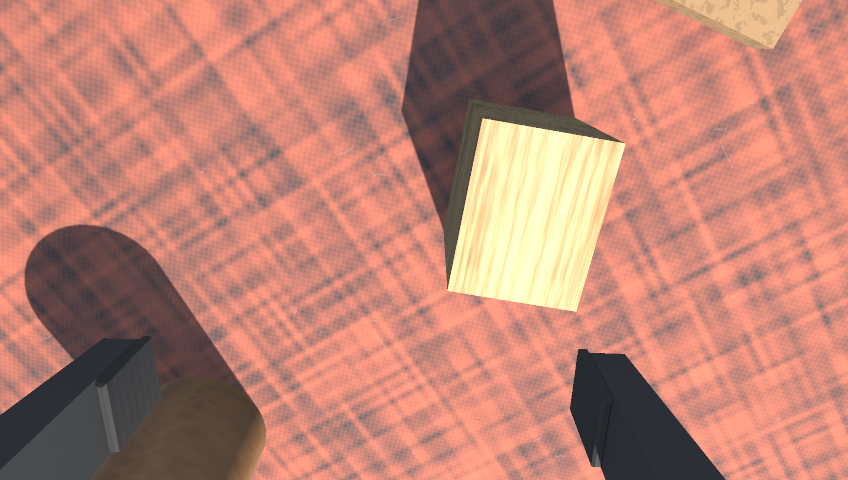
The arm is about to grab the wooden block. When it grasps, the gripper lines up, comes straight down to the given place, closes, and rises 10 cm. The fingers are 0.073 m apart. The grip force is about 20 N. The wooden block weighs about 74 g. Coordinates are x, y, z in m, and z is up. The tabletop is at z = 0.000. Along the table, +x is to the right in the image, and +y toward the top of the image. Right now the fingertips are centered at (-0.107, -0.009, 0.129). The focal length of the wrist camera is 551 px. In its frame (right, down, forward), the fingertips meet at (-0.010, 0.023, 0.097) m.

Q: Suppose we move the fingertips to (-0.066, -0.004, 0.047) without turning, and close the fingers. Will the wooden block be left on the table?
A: No
